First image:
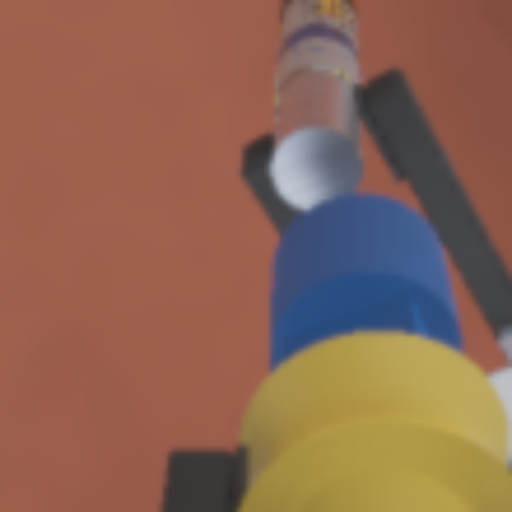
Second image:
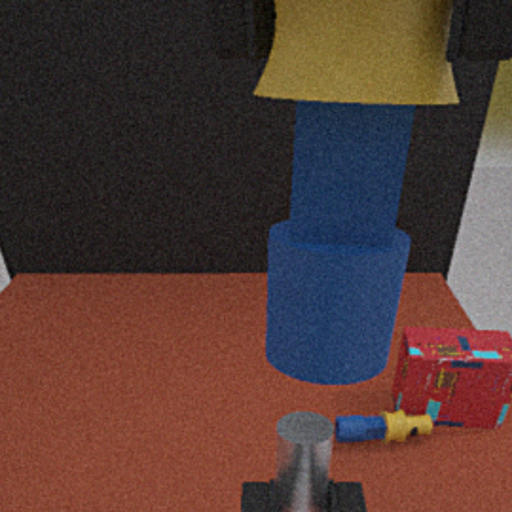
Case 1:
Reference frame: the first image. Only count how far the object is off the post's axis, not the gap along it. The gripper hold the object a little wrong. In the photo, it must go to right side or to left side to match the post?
Left side
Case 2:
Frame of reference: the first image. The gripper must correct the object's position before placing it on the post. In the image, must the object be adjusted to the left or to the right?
To the left
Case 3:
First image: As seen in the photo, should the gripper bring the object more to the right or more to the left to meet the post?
It should bring it more to the left.
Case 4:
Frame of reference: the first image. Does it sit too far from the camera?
Yes.
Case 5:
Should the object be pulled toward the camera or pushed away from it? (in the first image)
pulled
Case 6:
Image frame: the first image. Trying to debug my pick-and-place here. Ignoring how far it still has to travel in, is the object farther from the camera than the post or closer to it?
Farther
